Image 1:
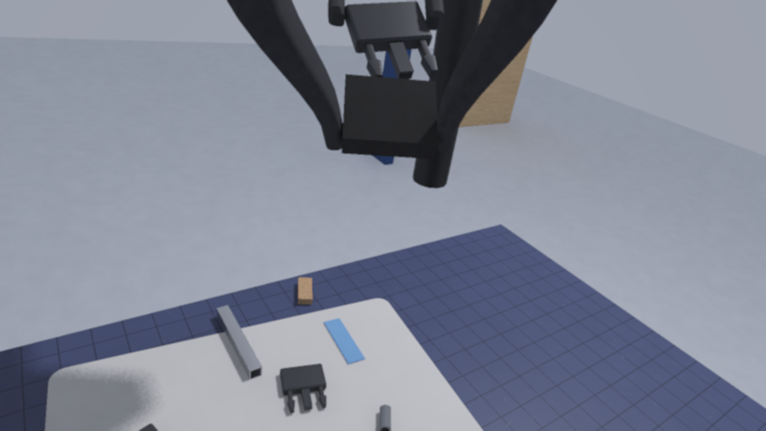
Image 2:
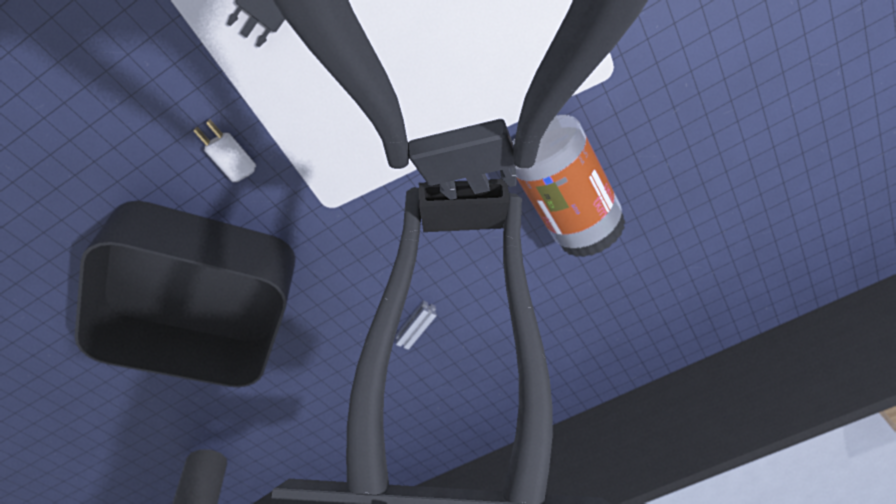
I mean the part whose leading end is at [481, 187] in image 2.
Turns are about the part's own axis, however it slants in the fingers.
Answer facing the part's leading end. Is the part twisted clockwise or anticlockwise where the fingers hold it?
Clockwise
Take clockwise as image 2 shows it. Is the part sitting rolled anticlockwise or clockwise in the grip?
Anticlockwise
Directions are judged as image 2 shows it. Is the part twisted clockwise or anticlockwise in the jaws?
Anticlockwise
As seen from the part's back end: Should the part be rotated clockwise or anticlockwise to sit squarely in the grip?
Clockwise
